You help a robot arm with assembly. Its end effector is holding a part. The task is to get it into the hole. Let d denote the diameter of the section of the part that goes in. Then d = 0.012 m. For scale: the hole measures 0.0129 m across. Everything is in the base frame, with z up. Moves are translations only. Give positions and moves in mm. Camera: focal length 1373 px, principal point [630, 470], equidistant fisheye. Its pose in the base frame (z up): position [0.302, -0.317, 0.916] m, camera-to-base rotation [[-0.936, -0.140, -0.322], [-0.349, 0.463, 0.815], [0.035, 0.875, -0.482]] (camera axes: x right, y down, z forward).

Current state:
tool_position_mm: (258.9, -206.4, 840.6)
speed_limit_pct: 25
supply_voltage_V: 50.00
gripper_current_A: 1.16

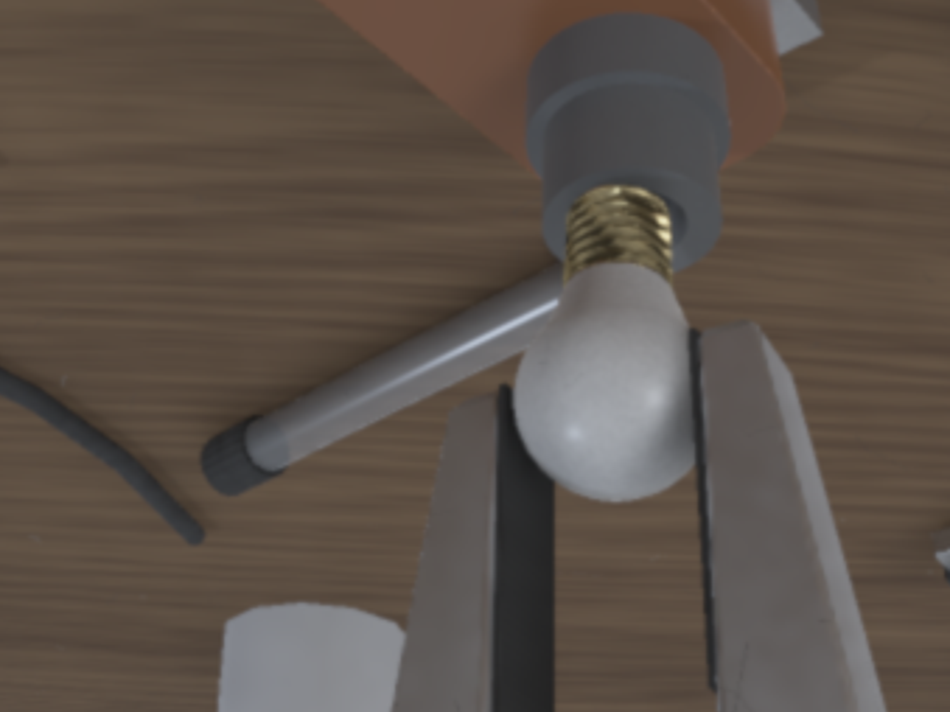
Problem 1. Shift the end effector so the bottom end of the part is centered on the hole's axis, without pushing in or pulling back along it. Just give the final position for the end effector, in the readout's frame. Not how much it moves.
(256.3, -203.8, 840.6)
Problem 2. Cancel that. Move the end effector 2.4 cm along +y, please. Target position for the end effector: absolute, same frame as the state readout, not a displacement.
(258.9, -182.4, 840.6)
